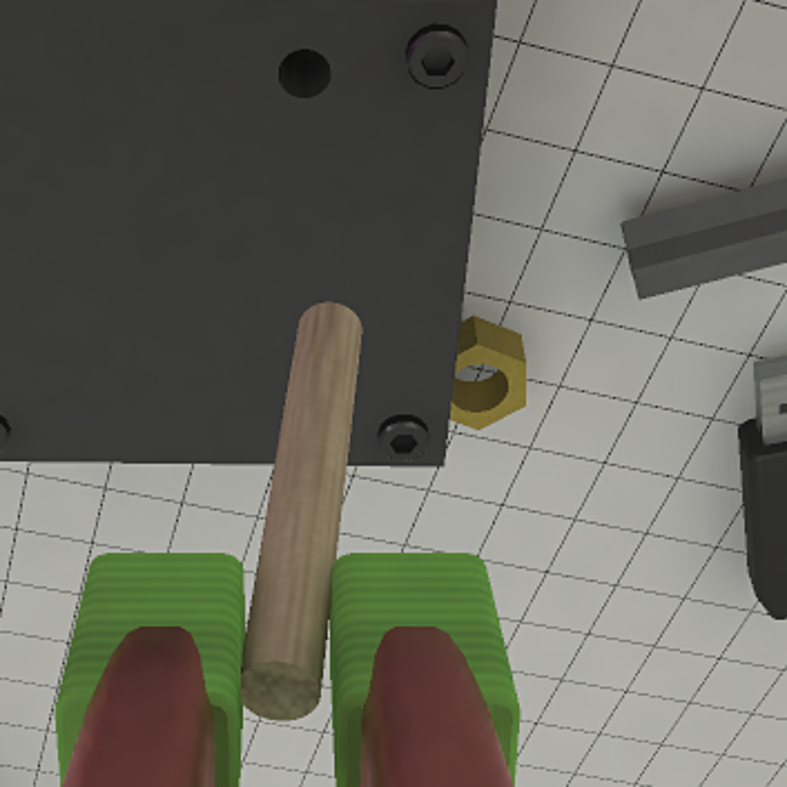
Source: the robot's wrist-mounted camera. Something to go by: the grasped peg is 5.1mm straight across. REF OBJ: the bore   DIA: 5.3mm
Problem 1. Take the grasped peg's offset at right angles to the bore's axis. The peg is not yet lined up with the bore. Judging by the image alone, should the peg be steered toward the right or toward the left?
Toward the left
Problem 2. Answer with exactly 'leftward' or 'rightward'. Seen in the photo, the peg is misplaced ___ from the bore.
rightward
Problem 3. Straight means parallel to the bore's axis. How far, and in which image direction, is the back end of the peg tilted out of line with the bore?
5° to the left
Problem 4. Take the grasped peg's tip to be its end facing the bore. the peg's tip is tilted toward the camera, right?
no
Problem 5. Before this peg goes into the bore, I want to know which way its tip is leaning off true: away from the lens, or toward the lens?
Away from the lens
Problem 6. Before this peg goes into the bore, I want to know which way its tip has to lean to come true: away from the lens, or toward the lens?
Toward the lens
